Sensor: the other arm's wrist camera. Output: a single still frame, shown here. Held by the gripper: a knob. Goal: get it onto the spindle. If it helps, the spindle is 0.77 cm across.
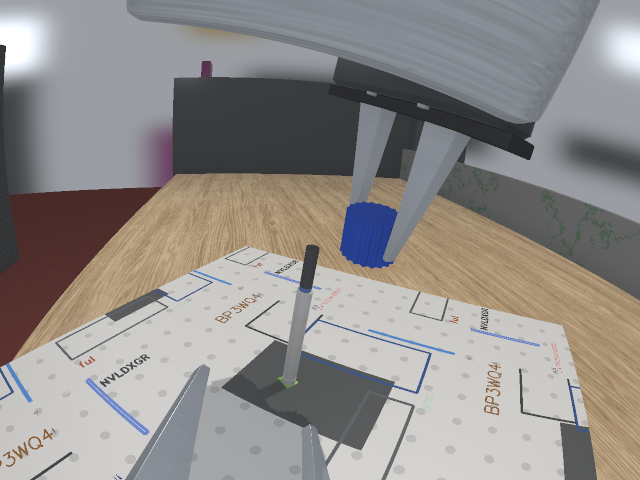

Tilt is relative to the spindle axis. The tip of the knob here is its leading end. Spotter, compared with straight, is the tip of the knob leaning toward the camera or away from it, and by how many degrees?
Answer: Away from the camera, 3°
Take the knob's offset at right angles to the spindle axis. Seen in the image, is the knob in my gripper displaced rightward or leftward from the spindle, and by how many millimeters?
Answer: Rightward, 29.1 mm
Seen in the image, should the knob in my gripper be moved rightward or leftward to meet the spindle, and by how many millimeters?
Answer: Leftward, 29.1 mm
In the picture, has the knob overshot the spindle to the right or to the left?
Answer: It has overshot to the right.
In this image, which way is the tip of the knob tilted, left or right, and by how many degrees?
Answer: Right, 3 degrees
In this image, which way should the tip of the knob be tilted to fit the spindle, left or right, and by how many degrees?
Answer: Left, 3 degrees
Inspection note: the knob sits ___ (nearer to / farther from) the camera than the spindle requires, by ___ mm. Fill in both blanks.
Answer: Nearer to, 14.6 mm
